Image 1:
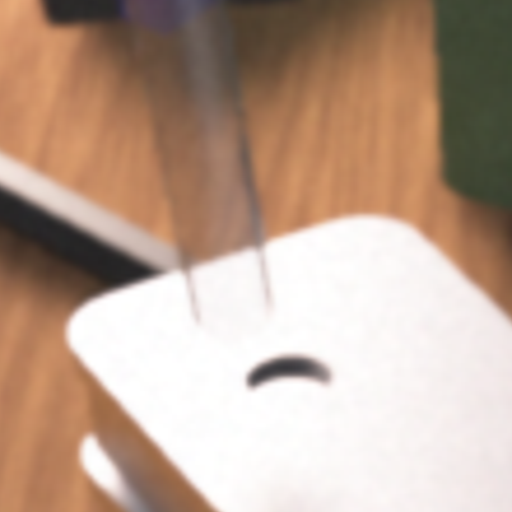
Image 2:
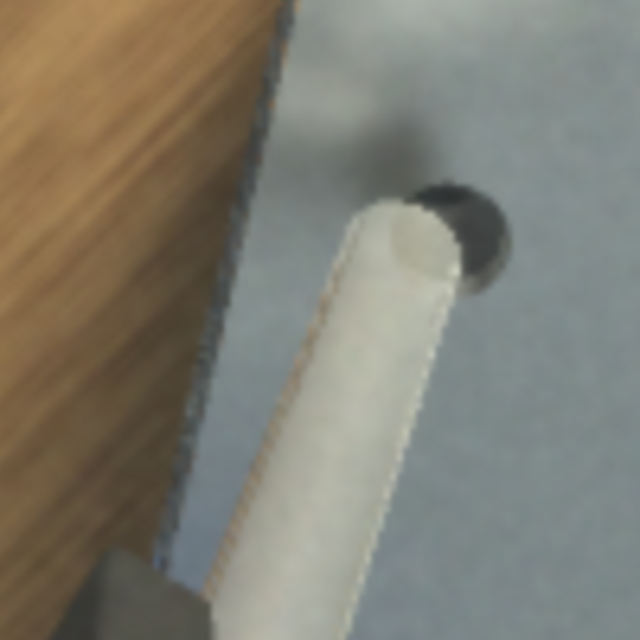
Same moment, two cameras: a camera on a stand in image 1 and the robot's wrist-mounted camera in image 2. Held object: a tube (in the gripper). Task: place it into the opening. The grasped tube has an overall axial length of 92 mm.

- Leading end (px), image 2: (403, 251)
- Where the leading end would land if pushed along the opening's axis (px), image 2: (398, 206)
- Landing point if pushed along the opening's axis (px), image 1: (239, 383)
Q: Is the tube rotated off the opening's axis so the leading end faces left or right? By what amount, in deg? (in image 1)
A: 3° right
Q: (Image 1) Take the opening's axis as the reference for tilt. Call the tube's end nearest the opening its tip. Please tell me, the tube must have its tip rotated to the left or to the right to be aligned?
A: To the left.
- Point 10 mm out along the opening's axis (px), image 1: (282, 301)
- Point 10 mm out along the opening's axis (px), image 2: (458, 290)
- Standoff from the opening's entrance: 9.7 mm
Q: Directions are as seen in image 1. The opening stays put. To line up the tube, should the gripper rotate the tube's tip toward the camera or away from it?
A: Rotate the tip 20° toward the camera.
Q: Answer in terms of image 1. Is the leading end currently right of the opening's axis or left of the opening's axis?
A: Left
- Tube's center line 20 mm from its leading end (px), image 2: (343, 419)
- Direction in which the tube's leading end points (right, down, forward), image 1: [0.02, 0.52, 0.85]
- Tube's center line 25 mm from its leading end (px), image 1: (206, 167)
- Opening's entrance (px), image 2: (450, 241)
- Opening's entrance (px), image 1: (288, 378)
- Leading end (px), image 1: (232, 309)
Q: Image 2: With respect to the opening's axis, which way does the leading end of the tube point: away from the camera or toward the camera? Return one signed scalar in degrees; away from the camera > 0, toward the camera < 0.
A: -12
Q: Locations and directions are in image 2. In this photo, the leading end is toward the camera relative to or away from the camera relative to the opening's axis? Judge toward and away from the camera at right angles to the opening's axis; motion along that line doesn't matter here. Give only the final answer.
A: Toward
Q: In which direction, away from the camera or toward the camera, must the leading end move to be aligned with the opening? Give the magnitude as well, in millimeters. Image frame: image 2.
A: 3.6 mm away
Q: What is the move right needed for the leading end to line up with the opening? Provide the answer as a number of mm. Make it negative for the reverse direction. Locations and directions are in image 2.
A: 3.9
